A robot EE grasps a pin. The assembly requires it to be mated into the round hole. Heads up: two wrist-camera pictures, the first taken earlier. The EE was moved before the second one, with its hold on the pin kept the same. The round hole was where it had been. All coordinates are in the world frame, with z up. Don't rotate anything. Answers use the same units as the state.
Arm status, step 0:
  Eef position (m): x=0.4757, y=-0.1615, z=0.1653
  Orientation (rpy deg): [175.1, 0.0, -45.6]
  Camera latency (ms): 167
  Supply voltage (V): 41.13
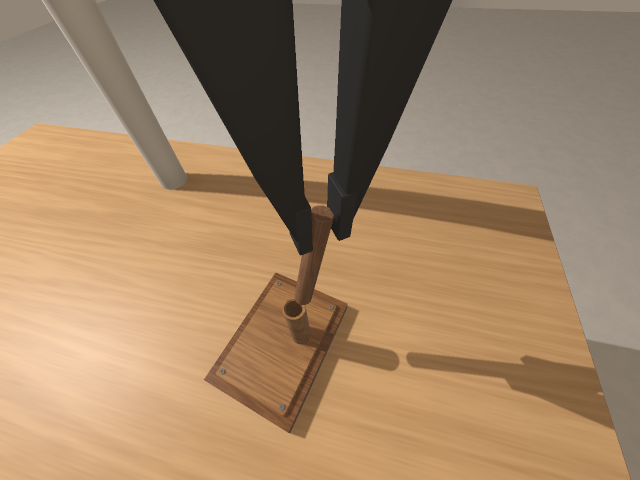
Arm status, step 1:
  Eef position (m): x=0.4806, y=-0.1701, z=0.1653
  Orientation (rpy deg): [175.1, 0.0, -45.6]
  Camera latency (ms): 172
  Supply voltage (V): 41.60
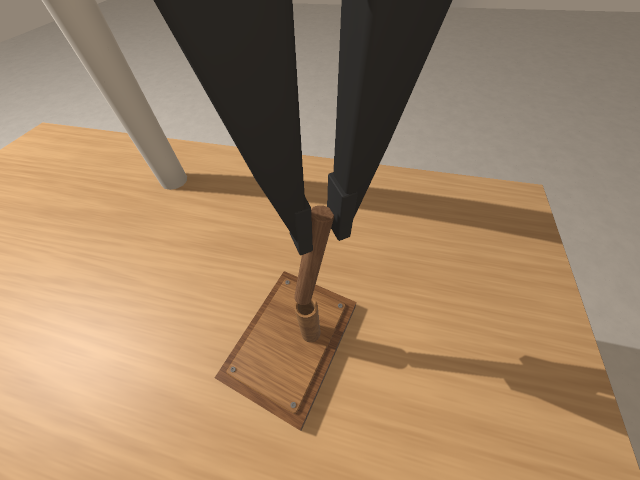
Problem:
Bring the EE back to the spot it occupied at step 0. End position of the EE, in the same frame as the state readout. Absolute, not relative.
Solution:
x=0.4757, y=-0.1615, z=0.1653
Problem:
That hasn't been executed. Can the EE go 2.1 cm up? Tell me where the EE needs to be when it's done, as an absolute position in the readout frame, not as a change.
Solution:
x=0.4806, y=-0.1701, z=0.1863
